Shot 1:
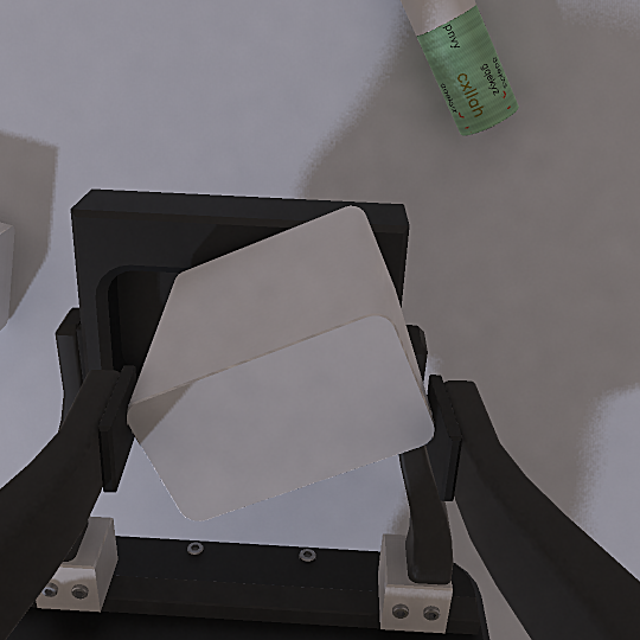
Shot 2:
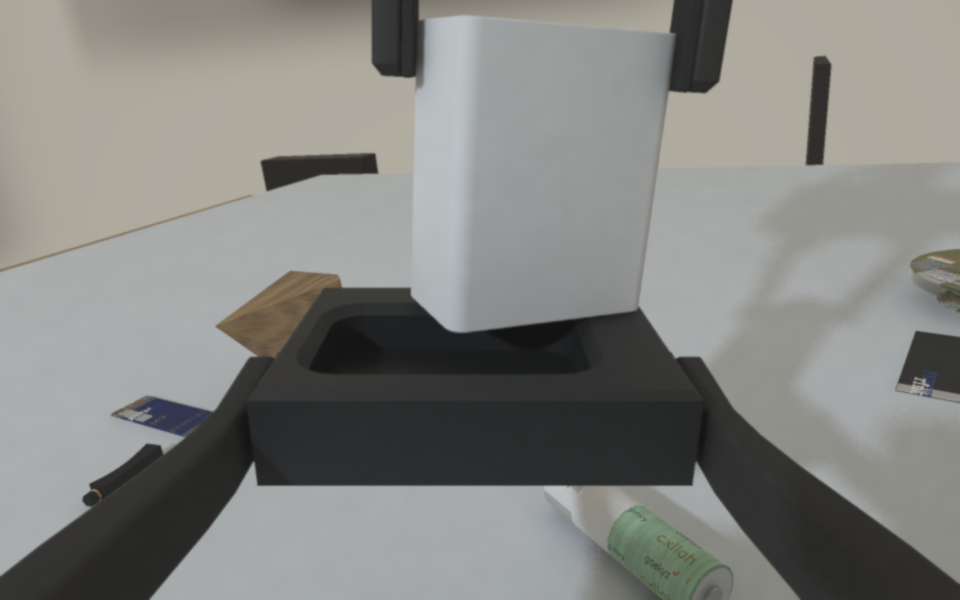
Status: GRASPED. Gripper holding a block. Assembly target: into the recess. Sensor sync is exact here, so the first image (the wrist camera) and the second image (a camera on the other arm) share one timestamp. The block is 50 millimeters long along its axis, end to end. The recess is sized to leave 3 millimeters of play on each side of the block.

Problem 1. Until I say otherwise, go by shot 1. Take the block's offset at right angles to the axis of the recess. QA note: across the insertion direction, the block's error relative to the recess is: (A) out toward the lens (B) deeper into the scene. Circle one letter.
A

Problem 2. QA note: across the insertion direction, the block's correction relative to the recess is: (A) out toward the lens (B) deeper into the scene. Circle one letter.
B

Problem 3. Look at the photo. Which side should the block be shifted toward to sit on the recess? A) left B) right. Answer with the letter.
A

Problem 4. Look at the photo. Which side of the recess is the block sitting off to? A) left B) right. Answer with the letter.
B

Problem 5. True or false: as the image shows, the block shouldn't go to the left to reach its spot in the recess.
False

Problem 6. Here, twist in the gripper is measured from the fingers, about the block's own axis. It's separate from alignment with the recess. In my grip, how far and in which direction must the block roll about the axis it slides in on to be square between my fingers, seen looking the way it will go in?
25° clockwise

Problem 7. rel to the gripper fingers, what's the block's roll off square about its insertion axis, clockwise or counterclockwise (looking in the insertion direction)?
counterclockwise

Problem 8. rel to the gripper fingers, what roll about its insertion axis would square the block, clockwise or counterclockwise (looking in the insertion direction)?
clockwise

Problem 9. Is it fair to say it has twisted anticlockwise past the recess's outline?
Yes

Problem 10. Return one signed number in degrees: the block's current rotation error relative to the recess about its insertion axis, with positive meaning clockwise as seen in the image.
-25

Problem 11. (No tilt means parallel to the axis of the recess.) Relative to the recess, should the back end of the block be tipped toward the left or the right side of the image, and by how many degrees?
Toward the left side, 3 degrees
